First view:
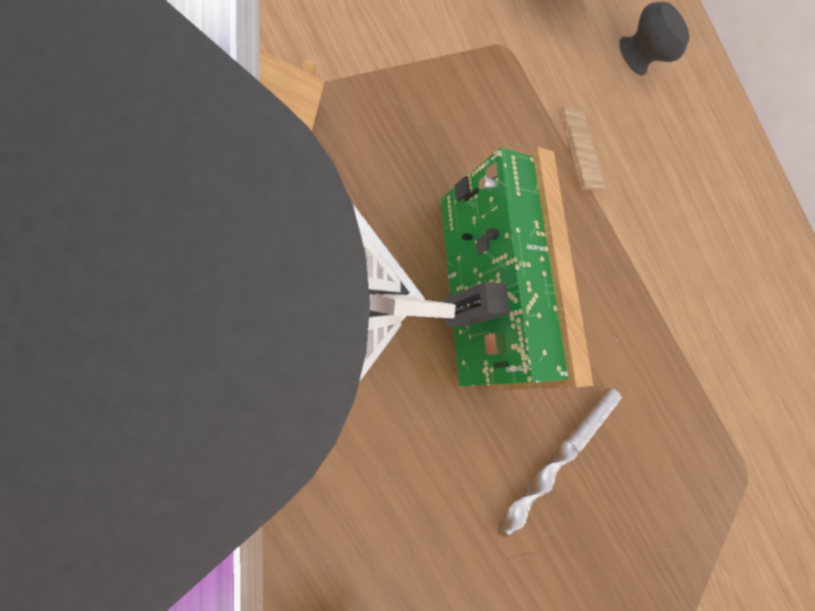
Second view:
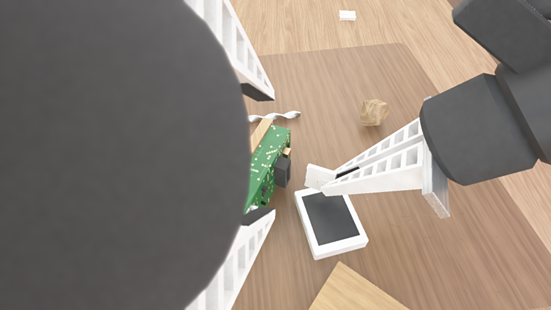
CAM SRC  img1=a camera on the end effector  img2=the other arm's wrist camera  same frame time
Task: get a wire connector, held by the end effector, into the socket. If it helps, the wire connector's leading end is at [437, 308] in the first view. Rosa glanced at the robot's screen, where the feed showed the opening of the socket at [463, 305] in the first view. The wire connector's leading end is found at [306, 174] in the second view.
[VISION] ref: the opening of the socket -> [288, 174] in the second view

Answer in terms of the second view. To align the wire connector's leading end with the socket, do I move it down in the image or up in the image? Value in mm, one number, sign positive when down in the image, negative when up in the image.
5
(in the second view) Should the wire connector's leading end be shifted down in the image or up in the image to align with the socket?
Down
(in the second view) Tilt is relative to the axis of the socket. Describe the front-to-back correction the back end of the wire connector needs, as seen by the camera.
Leaning away from the camera
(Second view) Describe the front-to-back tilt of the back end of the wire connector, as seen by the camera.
Leaning toward the camera
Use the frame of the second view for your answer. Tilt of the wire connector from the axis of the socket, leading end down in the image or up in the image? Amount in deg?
1 degree down
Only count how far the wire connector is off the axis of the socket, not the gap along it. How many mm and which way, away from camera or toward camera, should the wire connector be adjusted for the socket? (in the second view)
3 mm away from the camera.
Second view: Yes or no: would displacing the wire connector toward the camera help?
No
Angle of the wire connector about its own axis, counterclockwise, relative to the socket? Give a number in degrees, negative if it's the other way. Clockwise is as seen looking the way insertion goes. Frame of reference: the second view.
-18
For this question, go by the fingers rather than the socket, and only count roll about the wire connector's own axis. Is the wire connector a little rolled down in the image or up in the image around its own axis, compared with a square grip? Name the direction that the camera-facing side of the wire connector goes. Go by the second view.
Up
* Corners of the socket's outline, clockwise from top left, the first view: [447, 305], [479, 292], [481, 305], [449, 316]
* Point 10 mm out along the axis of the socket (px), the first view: [444, 304]
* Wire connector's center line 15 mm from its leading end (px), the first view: [404, 306]
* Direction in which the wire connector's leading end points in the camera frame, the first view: [0.86, 0.06, 0.50]
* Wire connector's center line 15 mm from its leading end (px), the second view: [322, 179]
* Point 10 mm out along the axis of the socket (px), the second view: [298, 178]
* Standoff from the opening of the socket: 17 mm
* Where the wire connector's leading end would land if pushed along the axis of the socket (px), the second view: [289, 168]
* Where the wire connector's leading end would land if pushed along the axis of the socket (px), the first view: [472, 309]
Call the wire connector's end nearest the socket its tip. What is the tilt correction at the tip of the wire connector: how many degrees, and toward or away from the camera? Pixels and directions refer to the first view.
3° toward the camera
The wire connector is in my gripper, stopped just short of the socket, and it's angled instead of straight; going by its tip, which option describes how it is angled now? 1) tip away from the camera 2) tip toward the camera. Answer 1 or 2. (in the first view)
1
